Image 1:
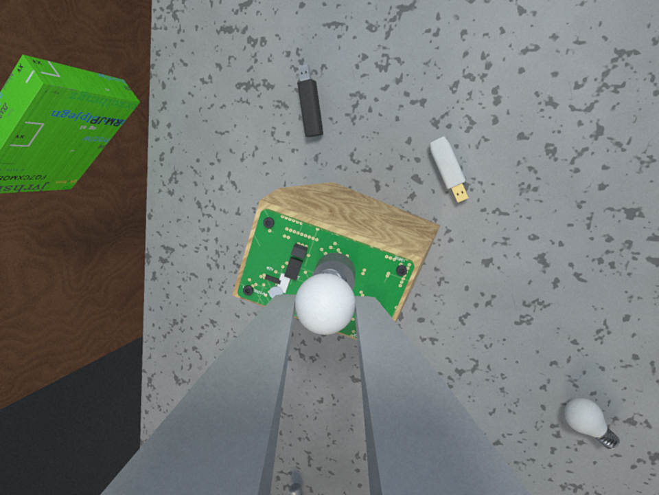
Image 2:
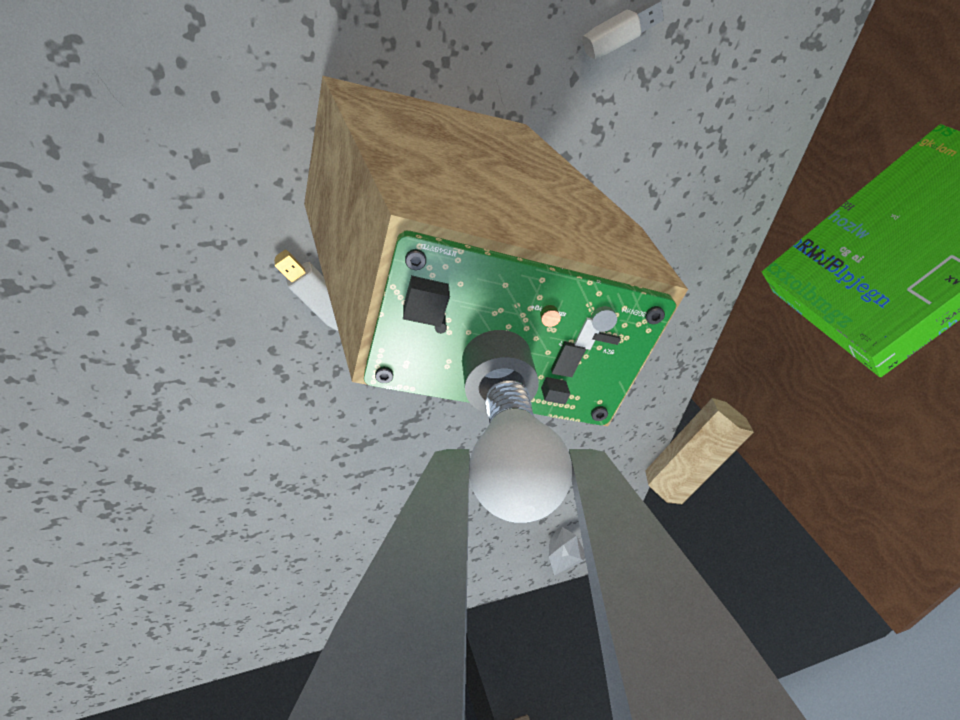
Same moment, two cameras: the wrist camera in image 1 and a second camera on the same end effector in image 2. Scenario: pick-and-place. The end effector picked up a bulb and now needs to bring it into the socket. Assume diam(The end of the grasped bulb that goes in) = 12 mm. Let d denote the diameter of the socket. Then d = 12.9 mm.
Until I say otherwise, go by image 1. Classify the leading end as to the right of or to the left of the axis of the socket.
left
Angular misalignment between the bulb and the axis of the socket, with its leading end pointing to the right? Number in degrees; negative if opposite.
-1
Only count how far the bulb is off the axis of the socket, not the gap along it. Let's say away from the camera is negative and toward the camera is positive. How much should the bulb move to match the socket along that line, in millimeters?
-1.0 mm
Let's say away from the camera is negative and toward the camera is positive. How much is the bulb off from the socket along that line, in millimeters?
+1.0 mm
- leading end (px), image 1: (330, 280)
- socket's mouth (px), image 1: (333, 281)
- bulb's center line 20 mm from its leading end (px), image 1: (326, 297)
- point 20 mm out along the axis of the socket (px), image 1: (328, 298)
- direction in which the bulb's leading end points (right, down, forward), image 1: [0.08, -0.27, 0.96]
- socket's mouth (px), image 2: (502, 387)
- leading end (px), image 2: (507, 395)
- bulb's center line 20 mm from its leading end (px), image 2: (516, 449)
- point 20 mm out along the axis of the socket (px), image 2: (512, 438)
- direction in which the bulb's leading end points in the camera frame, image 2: [-0.08, -0.61, 0.79]
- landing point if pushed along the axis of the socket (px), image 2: (506, 390)
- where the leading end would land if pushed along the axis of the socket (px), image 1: (330, 278)
